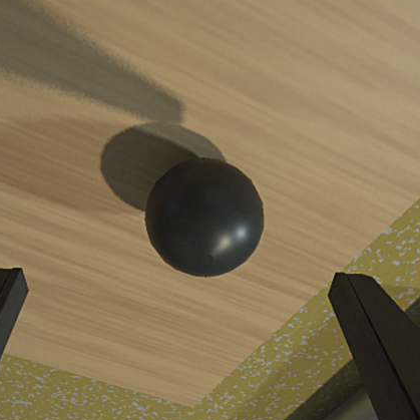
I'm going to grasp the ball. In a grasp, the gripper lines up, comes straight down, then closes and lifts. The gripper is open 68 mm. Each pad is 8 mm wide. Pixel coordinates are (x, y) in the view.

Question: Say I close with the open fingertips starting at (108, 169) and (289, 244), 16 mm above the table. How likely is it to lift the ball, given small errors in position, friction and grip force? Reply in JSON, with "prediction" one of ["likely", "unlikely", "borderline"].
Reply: {"prediction": "likely"}
